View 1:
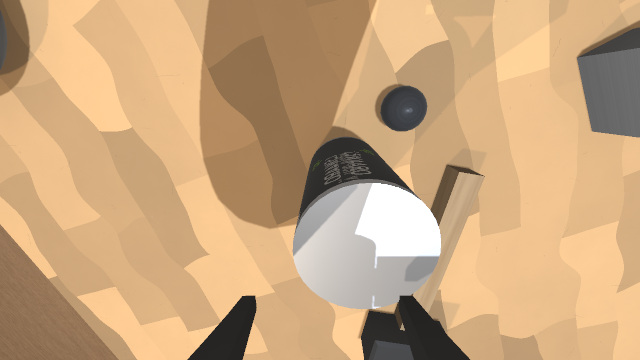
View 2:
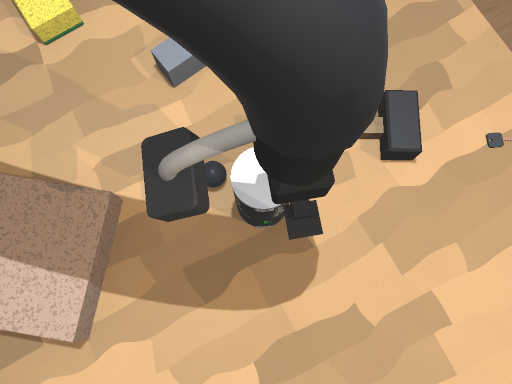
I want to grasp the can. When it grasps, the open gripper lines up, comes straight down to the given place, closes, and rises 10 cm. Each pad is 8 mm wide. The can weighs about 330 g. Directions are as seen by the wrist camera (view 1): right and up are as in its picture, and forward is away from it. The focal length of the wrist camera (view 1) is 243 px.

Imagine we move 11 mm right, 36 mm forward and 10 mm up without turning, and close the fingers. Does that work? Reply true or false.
false

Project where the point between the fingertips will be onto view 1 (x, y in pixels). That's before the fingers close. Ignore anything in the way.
(343, 253)

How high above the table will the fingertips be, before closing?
94 mm
